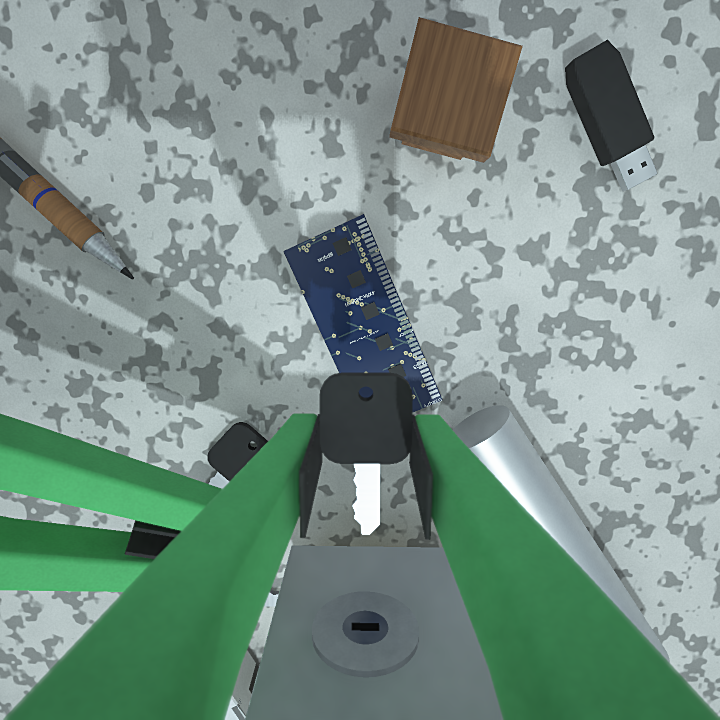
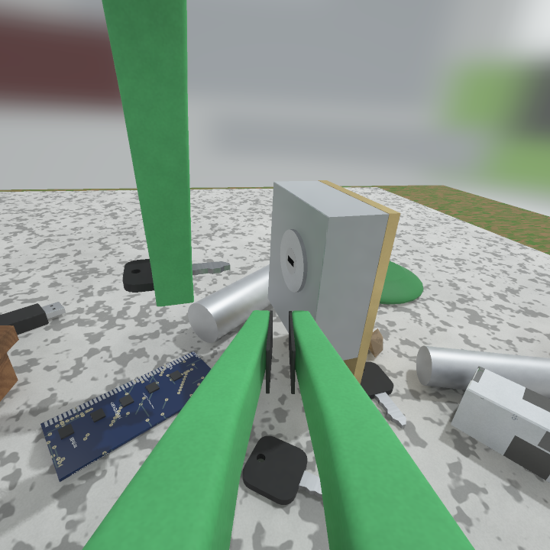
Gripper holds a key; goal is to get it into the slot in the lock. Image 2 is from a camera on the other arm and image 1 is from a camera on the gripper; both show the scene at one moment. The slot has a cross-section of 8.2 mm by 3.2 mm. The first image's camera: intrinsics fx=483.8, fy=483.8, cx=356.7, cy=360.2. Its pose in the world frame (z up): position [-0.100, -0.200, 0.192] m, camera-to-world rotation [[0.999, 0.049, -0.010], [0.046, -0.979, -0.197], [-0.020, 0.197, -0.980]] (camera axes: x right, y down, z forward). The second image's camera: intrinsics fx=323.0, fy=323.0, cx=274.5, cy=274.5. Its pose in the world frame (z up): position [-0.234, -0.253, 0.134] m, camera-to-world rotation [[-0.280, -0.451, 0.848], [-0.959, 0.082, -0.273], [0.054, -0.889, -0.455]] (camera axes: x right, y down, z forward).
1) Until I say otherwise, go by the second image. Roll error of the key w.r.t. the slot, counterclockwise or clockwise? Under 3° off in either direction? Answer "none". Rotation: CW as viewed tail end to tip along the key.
none
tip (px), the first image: (365, 531)
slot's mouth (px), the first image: (365, 626)
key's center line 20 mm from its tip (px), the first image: (365, 465)
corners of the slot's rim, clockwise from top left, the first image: (351, 622), (379, 623), (379, 631), (351, 630)
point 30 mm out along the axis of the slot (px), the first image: (366, 534)
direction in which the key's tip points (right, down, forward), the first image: [0.00, 0.98, 0.20]
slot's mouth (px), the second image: (290, 261)
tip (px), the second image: (229, 266)
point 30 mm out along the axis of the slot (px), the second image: (231, 266)
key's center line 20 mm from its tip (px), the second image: (186, 270)
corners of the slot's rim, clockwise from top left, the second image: (288, 255), (294, 261), (293, 267), (287, 260)
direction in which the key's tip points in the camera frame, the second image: [0.94, -0.10, 0.32]
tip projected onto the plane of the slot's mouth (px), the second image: (290, 260)
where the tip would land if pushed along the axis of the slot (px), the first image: (365, 627)
